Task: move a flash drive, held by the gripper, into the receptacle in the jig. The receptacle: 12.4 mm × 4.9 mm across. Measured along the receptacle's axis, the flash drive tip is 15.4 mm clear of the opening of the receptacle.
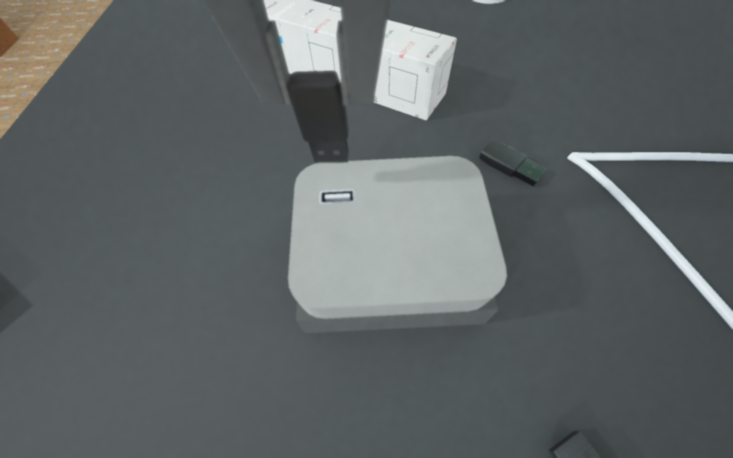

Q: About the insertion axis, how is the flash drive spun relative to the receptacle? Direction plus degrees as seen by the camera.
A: CW 5°
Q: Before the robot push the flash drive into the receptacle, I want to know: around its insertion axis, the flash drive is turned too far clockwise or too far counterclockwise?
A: Too far clockwise
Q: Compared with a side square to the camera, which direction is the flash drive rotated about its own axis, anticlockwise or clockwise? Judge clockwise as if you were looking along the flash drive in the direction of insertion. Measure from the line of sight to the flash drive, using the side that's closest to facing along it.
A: clockwise
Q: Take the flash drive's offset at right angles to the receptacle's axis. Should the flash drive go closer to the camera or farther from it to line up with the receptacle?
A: Closer
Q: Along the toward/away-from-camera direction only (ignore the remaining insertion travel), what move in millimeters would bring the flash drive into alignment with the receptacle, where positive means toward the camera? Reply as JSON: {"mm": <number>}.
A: {"mm": 6}
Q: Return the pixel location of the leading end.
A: (331,158)
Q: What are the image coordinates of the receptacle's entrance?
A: (337,196)
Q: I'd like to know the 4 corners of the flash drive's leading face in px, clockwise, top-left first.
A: (315,153), (349,152), (348,163), (314,163)
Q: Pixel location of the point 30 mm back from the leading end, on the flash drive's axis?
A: (315,87)
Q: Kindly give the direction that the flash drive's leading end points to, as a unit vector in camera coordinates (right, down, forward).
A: [0.06, 0.44, 0.89]
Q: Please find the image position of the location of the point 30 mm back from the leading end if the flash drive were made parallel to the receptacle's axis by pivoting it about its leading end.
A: (319,85)
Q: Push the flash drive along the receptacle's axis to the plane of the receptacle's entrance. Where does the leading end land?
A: (336,183)
